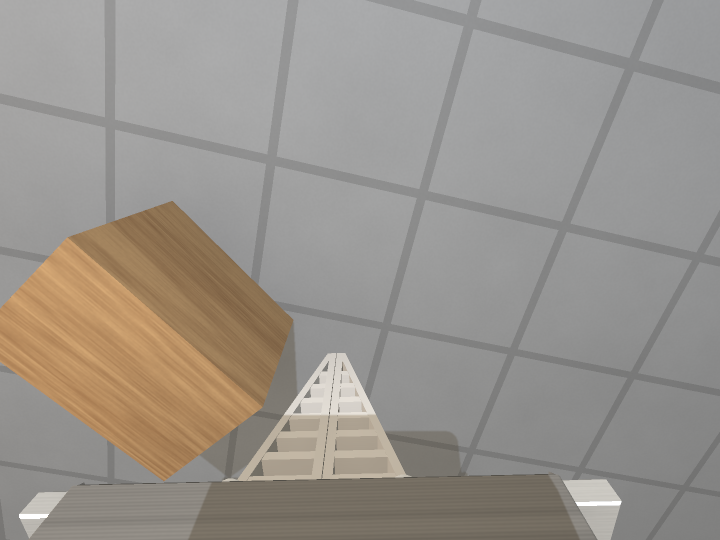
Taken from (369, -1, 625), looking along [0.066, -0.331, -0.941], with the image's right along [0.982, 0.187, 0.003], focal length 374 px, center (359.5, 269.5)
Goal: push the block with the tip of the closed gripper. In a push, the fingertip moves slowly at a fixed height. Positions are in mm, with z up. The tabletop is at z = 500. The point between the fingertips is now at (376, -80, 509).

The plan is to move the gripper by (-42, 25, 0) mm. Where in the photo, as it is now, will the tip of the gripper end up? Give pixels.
(224, 283)

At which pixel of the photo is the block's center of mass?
(168, 327)

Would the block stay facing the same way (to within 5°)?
No
